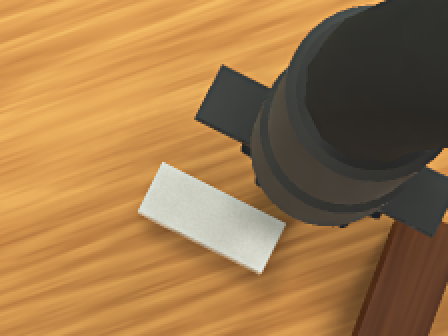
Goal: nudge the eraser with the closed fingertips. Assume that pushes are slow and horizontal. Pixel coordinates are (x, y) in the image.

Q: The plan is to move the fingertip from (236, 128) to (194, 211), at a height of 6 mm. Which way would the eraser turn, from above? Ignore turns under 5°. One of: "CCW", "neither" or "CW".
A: CCW
